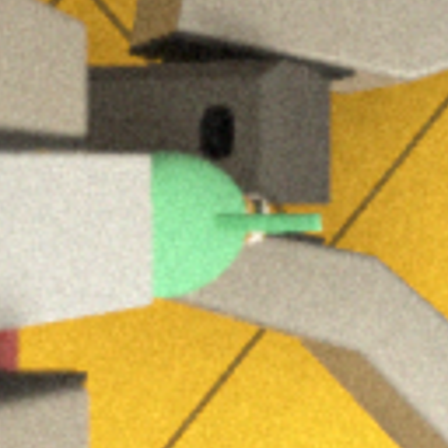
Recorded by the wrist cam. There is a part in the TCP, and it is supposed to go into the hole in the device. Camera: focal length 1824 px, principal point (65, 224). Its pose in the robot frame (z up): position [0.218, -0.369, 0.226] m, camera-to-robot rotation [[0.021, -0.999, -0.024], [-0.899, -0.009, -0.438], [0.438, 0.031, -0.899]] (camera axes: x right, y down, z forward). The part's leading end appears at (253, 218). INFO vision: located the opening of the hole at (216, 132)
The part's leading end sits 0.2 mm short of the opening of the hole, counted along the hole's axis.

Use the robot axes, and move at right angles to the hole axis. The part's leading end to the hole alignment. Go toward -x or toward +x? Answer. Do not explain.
+x
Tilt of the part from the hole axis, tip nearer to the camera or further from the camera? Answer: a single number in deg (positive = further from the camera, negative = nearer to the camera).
-2
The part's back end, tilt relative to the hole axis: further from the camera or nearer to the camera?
Further
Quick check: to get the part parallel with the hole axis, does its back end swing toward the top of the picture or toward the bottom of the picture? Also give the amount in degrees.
Up, 1°
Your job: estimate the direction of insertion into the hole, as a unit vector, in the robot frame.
[-0.01, -0.76, -0.65]
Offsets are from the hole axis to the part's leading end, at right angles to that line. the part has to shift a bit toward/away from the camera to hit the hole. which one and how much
away, 3.6 mm
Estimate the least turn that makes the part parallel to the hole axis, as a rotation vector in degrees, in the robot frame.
[2, 1, -1]
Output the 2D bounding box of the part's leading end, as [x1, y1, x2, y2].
[238, 194, 268, 242]
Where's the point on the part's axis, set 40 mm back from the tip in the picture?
(31, 234)
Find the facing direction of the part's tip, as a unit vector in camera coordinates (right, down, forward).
[0.43, -0.03, 0.90]
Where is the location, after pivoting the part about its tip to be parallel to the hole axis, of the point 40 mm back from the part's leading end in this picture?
(54, 220)
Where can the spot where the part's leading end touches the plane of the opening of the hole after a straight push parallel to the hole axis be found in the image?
(254, 218)
